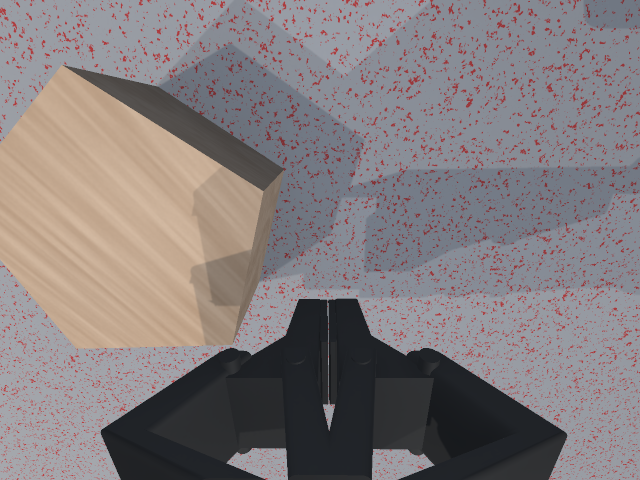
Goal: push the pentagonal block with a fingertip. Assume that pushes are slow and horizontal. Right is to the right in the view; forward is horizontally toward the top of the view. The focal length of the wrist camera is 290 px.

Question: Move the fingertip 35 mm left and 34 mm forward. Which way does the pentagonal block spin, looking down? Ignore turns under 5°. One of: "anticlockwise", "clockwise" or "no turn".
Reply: anticlockwise

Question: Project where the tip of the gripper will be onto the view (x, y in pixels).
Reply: (209, 229)

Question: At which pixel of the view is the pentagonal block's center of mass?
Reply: (159, 223)

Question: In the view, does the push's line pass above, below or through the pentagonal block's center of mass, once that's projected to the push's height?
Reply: Above it

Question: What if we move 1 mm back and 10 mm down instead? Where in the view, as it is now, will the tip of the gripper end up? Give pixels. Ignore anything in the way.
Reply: (327, 313)

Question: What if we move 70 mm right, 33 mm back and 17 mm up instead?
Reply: (551, 453)

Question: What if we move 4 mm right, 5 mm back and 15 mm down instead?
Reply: (337, 313)

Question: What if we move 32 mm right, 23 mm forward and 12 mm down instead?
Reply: (422, 250)
